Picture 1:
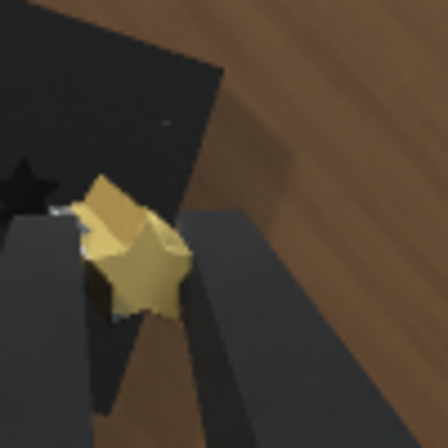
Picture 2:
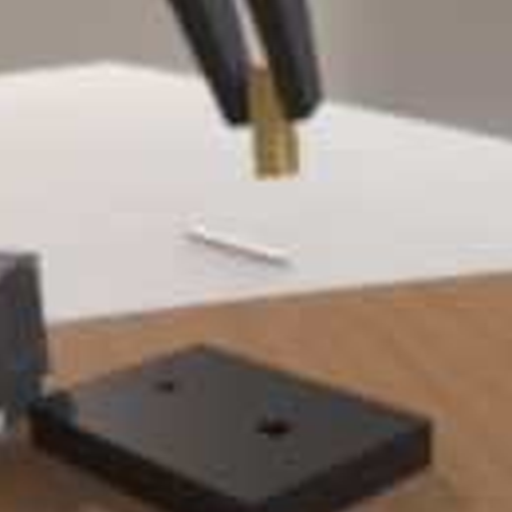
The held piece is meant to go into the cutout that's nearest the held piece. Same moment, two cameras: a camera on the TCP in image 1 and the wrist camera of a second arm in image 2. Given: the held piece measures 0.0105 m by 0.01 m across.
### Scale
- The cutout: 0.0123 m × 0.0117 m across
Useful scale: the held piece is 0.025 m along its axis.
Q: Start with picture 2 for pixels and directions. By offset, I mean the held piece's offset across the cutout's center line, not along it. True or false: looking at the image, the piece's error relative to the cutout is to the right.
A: True
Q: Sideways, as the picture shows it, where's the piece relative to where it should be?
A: Too far right
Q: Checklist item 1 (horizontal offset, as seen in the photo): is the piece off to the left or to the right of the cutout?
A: Right
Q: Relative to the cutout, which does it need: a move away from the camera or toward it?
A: toward
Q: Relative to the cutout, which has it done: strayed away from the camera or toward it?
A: away
